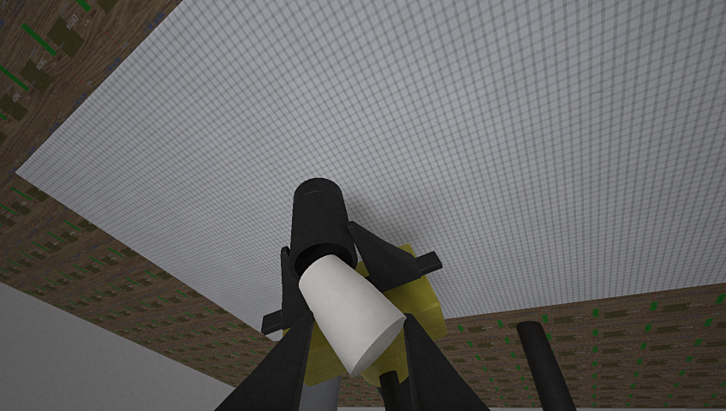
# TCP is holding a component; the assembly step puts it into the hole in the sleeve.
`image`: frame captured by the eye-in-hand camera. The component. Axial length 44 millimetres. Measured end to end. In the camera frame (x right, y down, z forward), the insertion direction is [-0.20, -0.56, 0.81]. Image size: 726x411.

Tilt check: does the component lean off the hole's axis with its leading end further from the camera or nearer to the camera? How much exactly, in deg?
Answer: nearer, 8°
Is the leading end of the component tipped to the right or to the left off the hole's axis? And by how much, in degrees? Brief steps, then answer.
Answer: Leading end at [319, 273]
30 mm back along its center line: [358, 319]
If it were straight, that would be at [323, 330]
The difference has a component of 36.3 px to the right
At about 2.38 px/mm, that's 36.3 / 2.38 = 15.3 mm
Its tail end leans asin(15.3 / 30) = 31° that way, so its leading end points to the left
Answer: left, 31°
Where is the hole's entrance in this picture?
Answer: [324, 264]
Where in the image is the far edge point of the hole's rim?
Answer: [325, 283]
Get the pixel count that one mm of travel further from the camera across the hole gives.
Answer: 1.3
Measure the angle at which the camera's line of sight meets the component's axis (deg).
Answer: 61°
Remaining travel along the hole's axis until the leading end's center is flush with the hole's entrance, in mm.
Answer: 6.4 mm
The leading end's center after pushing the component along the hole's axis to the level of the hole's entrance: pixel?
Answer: [319, 264]
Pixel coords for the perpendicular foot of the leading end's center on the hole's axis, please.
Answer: [325, 273]
